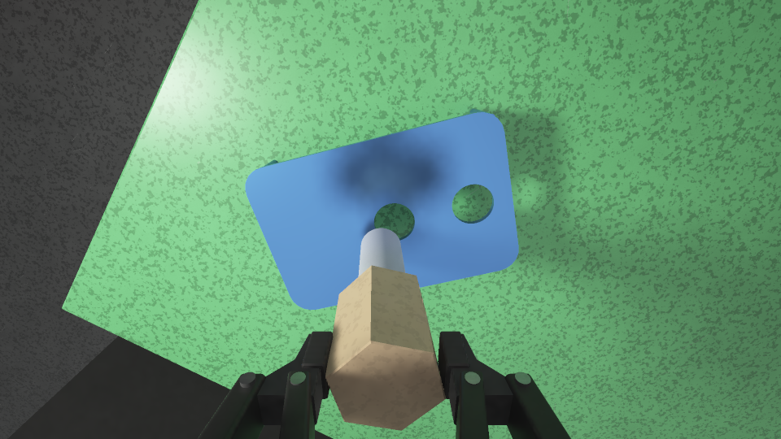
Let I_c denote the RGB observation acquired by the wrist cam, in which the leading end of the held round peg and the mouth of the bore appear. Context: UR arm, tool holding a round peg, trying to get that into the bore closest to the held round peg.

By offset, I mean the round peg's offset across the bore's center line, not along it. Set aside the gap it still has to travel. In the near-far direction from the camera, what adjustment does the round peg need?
Move it nearer the camera.
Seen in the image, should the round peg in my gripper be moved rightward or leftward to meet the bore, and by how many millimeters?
Rightward, 8 mm
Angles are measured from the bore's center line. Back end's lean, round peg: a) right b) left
a
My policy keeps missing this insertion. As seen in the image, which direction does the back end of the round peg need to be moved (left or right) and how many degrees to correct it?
Left, 3 degrees
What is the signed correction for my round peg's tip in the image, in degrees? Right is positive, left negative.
3°
